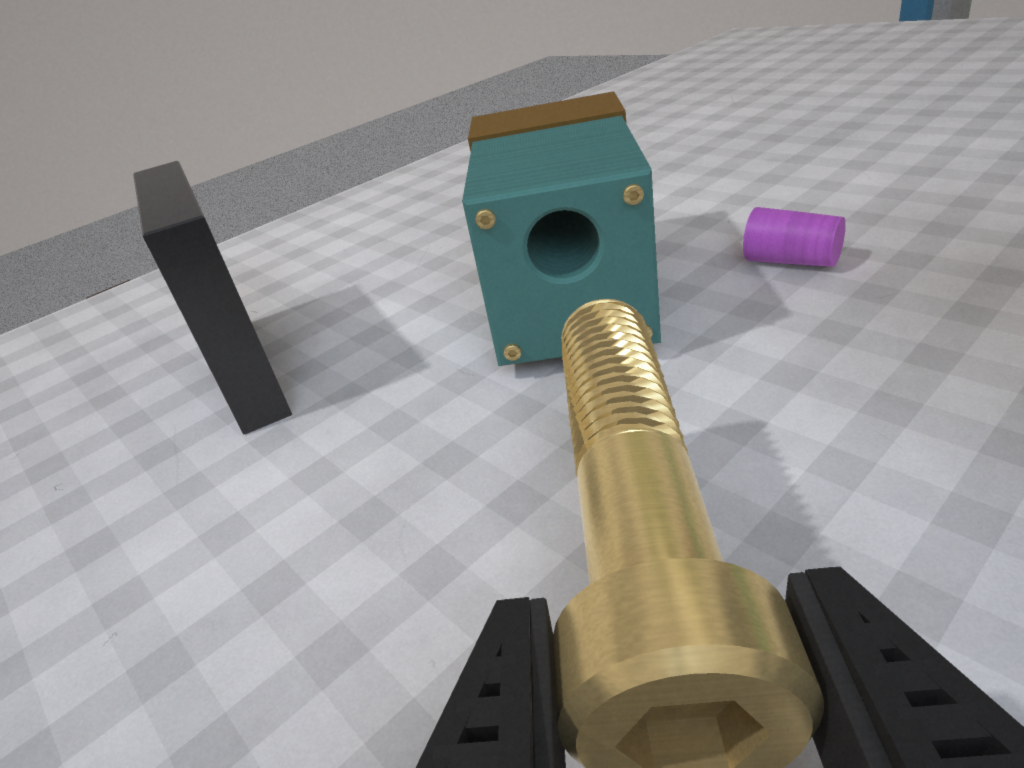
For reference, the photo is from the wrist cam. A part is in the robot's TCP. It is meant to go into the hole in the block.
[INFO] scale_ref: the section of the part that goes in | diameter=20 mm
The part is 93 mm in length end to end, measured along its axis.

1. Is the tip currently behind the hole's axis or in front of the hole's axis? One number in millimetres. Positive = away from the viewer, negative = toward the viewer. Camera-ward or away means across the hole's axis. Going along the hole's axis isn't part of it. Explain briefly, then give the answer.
Tip at [603, 335], hole at [563, 246]
Gap along the axis ≈ 44.9 mm
Pushed straight in, it lands at [585, 255]
Its miss has a component of 12.6 px away from the viewer
Scale that way ≈ 3.29 px/mm
Offset = 12.6 / 3.29 = 3.8 mm
Answer: +3.8

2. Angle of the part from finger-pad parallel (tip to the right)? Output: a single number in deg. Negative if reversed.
0

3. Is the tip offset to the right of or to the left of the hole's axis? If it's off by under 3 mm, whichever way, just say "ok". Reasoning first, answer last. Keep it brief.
Tip at [603, 335], hole at [563, 246]
Gap along the axis ≈ 44.9 mm
Pushed straight in, it lands at [585, 255]
Its miss has a component of 20.3 px to the right
Scale that way ≈ 3.57 px/mm
Offset = 20.3 / 3.57 = 5.7 mm
Answer: right
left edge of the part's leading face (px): [564, 343]
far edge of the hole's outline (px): [569, 279]
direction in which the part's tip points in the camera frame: [0.00, -0.57, 0.82]
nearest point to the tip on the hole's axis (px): [575, 326]
